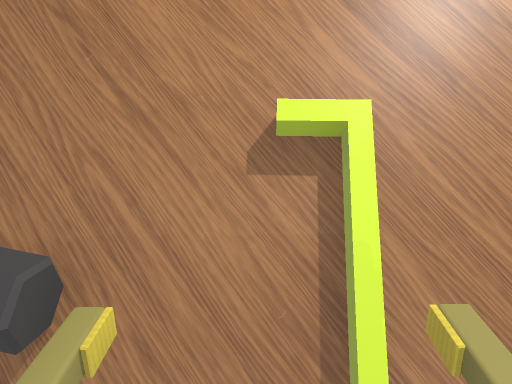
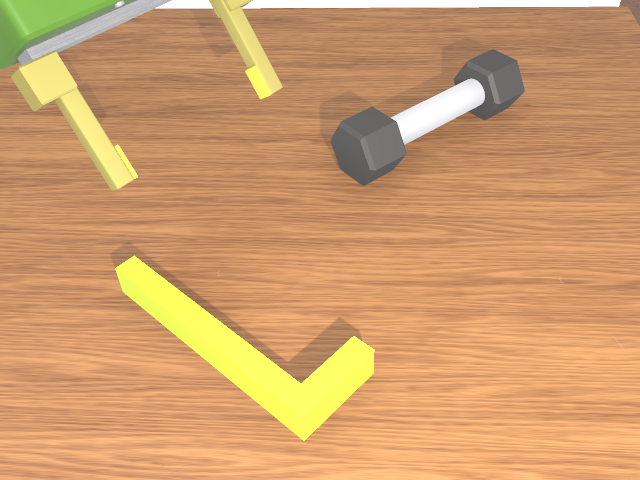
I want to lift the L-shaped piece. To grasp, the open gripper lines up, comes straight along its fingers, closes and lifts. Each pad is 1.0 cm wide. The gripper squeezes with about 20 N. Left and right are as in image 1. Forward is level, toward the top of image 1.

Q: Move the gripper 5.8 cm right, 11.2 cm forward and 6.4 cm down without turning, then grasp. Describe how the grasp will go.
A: The fingers miss it, and close on air.

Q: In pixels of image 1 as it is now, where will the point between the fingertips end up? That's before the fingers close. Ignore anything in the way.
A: (371, 107)

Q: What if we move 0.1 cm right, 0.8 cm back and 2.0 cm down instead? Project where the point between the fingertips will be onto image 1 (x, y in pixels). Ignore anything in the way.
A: (273, 341)
